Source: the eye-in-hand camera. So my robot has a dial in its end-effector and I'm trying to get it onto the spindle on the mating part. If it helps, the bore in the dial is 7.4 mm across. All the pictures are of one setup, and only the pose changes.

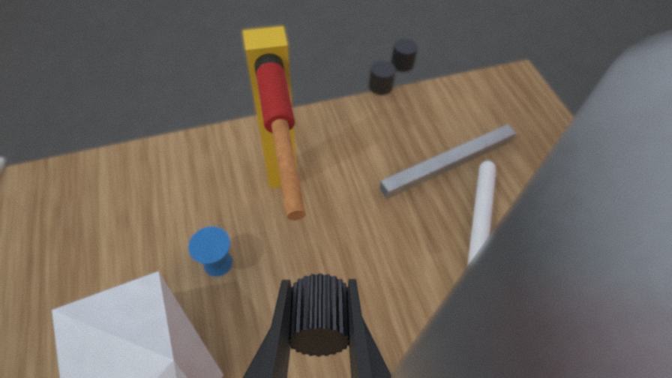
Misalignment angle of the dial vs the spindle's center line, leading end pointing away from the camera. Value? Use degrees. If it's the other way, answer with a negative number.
14

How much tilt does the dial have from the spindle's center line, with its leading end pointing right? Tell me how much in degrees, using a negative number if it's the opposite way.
10

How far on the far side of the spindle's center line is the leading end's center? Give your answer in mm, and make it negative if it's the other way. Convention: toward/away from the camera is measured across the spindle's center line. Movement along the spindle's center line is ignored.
0.9

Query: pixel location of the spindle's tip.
(296,215)

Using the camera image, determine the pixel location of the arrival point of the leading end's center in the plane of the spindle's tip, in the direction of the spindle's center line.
(305,215)

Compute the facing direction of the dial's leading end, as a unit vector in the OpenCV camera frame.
[-0.02, -0.70, 0.72]

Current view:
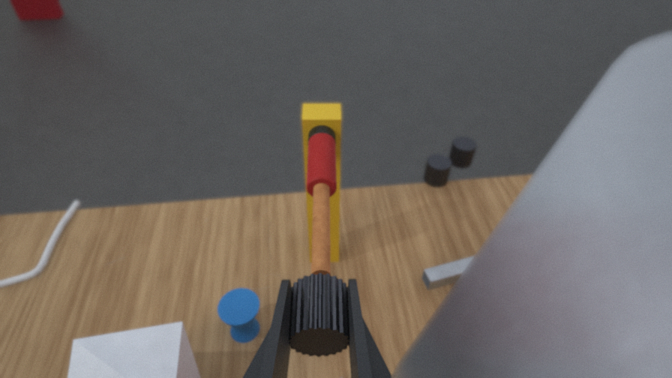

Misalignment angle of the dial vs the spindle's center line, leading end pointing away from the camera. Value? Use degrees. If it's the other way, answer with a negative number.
0

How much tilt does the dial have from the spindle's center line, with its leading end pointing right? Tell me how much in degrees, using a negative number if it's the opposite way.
0

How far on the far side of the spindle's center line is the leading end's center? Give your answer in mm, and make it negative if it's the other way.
-5.5

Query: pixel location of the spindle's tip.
(320,275)

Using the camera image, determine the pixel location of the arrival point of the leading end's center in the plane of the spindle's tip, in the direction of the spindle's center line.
(319,266)

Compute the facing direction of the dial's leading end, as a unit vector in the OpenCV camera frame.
[-0.02, -0.70, 0.72]

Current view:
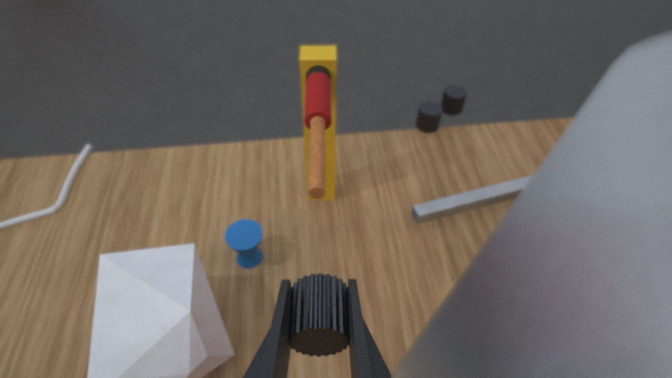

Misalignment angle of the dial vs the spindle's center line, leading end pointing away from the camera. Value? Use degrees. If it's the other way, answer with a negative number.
5

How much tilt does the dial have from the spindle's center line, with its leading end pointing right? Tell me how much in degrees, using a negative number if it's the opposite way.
0

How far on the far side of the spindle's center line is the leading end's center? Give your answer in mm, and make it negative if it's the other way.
-4.1

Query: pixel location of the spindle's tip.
(317,193)

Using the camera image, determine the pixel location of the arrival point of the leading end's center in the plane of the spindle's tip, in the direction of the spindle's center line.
(320,186)

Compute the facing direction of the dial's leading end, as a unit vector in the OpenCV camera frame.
[-0.02, -0.70, 0.72]

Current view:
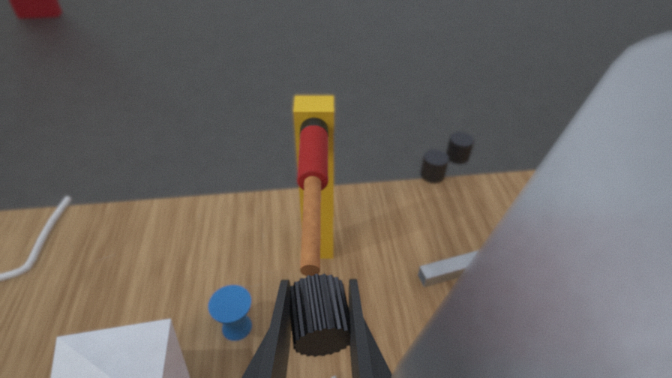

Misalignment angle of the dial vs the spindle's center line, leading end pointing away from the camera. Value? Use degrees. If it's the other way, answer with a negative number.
-1

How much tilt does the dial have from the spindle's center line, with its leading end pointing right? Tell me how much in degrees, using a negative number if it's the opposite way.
-8

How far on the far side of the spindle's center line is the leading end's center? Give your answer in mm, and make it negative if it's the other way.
0.0

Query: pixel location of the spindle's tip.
(310,270)

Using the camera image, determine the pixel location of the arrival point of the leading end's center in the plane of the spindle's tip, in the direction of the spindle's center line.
(316,270)

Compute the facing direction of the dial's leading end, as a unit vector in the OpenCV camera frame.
[-0.16, -0.71, 0.69]

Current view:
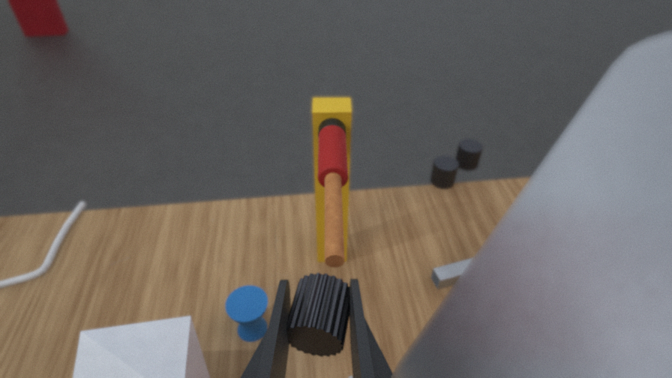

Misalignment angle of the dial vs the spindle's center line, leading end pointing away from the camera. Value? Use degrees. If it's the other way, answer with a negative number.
-2

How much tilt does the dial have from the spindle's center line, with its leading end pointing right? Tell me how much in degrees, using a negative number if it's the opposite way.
12

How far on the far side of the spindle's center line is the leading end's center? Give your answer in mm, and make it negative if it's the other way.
0.7

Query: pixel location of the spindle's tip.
(334,261)

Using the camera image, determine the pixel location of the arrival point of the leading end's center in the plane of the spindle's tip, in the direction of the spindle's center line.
(325,262)

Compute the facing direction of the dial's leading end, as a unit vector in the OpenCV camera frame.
[0.19, -0.69, 0.70]

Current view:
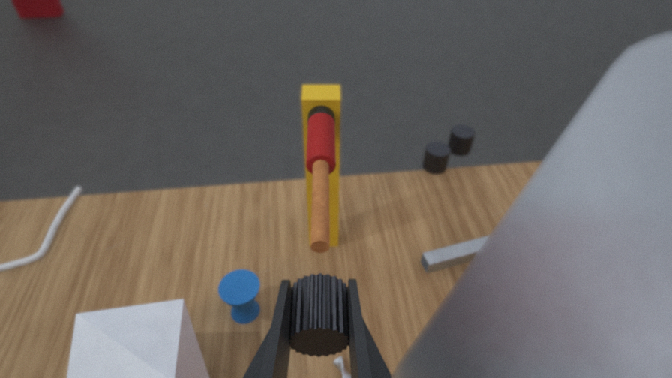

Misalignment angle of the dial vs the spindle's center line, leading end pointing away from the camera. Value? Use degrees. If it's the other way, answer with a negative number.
0

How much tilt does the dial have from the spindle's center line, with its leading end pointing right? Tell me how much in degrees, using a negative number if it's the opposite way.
0

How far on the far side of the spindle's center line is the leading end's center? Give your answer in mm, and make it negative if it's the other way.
0.0

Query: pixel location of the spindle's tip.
(320,246)

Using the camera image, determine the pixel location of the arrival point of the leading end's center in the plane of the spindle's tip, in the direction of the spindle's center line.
(320,246)

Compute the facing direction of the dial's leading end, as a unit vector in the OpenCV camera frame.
[-0.02, -0.70, 0.72]

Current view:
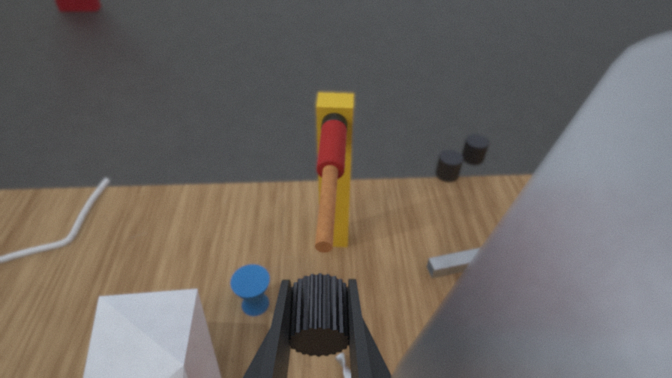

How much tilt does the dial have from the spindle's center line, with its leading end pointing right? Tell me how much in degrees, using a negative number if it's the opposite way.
-4

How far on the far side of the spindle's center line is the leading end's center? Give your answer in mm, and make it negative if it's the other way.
-8.9

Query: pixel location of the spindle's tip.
(323,247)

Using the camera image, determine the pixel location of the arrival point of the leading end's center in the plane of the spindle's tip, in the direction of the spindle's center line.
(324,232)

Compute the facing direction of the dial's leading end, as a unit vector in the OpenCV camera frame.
[-0.02, -0.70, 0.72]

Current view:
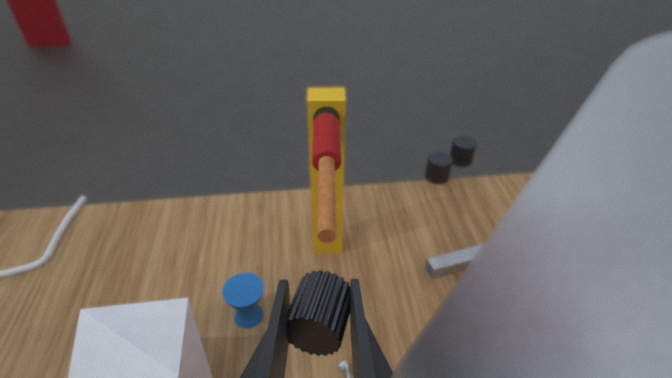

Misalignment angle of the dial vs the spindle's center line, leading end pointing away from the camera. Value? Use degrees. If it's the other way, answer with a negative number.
3

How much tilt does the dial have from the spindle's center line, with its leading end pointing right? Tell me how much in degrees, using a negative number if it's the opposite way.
15

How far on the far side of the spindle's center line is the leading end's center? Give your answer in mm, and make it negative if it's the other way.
3.9

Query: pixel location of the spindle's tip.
(326,236)

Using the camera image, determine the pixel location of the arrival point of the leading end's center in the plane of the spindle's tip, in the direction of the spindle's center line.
(326,243)

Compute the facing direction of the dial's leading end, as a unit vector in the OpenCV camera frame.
[0.25, -0.59, 0.77]
